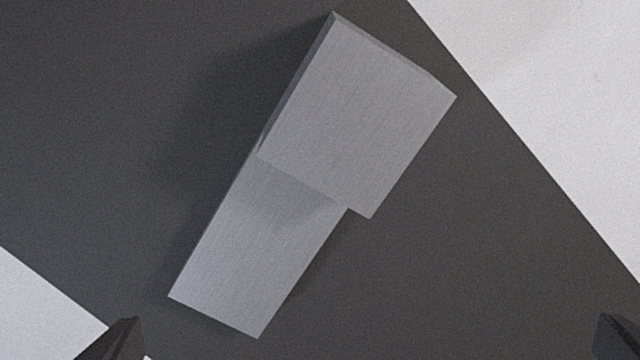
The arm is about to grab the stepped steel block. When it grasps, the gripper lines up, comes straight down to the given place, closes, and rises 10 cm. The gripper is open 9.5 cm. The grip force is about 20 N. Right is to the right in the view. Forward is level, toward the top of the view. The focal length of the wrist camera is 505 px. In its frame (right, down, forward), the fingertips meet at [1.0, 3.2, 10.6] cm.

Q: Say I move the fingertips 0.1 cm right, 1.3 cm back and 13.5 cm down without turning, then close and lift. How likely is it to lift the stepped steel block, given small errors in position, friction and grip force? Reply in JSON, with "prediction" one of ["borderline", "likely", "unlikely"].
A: {"prediction": "unlikely"}

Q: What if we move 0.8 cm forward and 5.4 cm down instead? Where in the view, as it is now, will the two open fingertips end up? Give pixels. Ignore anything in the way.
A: [197, 196] and [509, 194]
